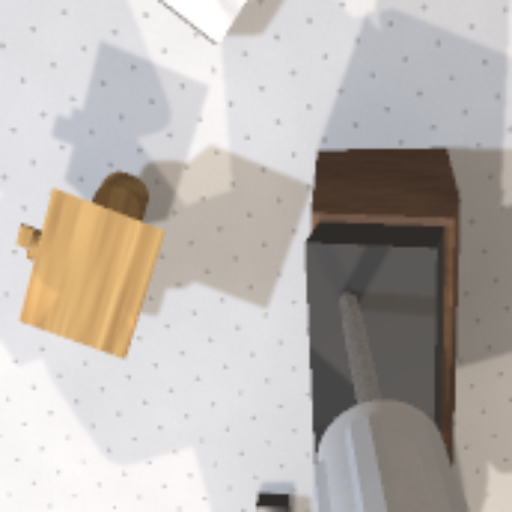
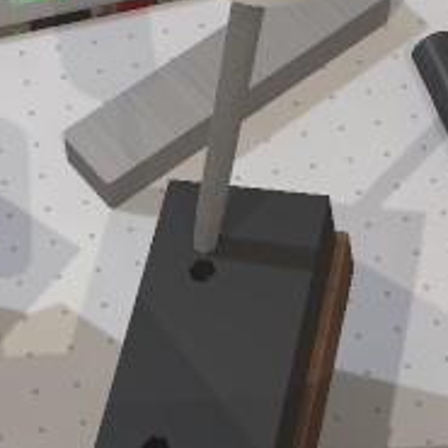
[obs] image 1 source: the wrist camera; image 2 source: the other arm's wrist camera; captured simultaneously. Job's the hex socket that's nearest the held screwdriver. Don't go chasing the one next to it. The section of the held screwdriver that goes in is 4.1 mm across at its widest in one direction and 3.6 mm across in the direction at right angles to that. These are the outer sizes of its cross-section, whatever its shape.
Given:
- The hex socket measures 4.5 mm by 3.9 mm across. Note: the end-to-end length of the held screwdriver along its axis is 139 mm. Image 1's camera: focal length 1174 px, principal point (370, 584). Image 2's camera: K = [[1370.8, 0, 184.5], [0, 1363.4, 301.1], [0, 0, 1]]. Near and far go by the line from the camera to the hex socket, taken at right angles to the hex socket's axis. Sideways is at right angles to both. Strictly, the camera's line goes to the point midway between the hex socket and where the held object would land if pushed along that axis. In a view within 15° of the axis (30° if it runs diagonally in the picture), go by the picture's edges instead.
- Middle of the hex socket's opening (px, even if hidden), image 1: (352, 322)
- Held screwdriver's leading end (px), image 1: (348, 301)
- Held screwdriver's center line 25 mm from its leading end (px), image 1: (357, 346)
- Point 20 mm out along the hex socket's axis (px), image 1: (333, 360)
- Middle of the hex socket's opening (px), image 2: (202, 270)
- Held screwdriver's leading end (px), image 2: (204, 243)
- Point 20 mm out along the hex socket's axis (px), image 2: (178, 204)
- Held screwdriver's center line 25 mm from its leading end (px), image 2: (219, 160)
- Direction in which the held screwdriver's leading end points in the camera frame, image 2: [-0.08, 0.44, 0.90]
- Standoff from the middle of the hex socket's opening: 0.6 mm
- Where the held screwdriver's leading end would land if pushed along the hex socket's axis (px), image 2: (204, 245)
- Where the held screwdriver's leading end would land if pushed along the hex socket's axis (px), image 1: (348, 300)
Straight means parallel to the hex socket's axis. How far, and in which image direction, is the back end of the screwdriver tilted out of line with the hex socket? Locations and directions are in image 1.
12° to the right
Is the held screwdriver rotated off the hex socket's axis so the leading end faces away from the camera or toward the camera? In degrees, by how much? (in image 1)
8 degrees away
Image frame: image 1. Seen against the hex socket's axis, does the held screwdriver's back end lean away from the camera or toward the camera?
Toward
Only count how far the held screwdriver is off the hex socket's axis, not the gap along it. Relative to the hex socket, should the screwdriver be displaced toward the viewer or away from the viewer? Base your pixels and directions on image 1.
Away from the viewer
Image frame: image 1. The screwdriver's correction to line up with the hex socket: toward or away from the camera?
Away
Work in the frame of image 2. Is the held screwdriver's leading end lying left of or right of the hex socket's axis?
Right
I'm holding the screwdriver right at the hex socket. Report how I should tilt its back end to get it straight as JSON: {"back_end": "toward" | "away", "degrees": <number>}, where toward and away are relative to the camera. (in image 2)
{"back_end": "away", "degrees": 6}
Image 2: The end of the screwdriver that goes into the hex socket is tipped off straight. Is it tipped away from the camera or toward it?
away
